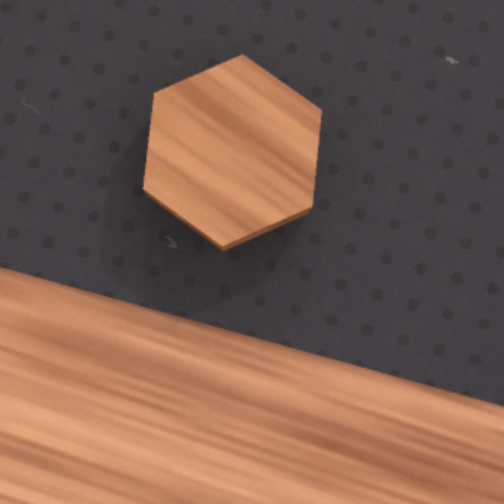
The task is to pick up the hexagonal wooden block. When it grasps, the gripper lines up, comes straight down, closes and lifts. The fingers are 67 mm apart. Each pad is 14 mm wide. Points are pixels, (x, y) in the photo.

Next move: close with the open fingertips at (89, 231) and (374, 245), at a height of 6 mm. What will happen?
It slips out as the fingers close.
